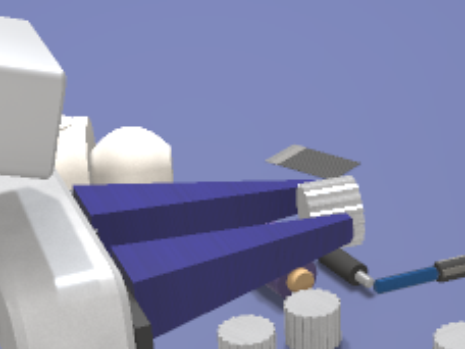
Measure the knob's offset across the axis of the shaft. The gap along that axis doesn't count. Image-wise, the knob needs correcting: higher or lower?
Lower

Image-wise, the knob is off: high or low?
High

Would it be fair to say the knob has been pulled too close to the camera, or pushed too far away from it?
pulled

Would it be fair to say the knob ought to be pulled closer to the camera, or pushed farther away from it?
pushed

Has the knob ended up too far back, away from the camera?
No

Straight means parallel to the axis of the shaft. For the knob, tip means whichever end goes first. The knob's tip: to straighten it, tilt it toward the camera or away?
Away, by 9°.

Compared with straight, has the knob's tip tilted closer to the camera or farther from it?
Closer to the camera.

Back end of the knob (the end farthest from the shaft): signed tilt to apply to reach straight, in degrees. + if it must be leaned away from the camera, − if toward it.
-9°
